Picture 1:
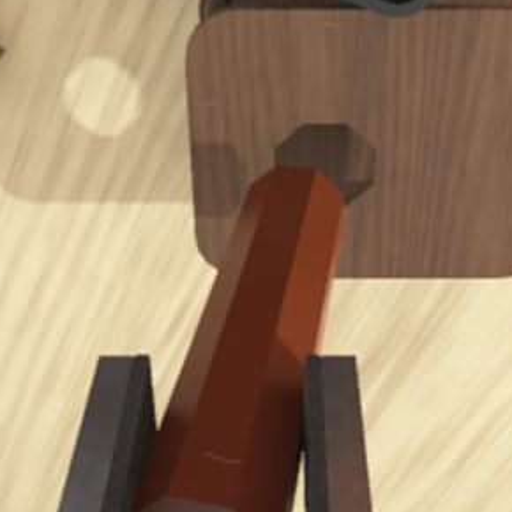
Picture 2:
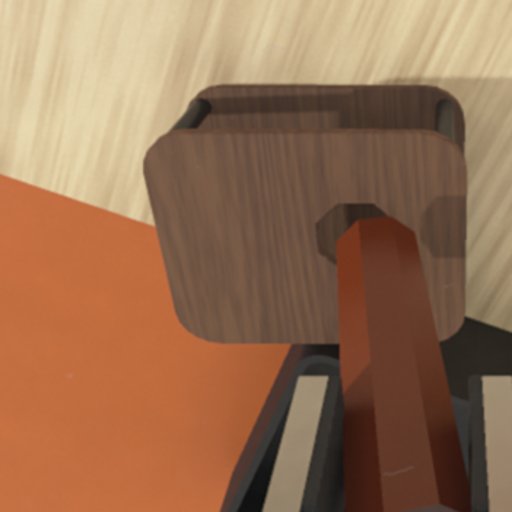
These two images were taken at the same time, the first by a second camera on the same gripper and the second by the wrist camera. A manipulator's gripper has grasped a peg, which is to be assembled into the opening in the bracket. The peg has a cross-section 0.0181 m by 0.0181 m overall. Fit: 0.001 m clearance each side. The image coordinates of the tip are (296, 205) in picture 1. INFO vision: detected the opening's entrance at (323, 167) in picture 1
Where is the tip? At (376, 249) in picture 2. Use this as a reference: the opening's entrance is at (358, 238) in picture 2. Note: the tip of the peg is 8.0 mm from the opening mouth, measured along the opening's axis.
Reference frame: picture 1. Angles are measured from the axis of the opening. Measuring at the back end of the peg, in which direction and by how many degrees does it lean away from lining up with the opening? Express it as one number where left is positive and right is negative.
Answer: +11°

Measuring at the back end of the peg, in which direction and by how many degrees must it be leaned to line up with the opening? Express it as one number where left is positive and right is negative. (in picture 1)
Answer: -11°

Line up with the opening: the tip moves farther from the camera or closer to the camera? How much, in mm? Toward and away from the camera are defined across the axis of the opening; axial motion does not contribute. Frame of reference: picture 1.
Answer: Closer, 3 mm

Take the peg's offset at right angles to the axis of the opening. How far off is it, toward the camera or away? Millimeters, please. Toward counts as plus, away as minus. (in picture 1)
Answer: -3 mm

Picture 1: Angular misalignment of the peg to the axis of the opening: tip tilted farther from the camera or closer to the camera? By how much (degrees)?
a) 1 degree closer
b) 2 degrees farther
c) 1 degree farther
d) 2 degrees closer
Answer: b
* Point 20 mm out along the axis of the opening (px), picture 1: (329, 236)
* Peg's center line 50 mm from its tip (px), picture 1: (231, 445)
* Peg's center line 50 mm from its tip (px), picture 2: (402, 456)
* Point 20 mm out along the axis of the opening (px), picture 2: (345, 297)
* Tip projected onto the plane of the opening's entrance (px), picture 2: (380, 228)
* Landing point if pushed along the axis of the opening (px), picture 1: (295, 179)
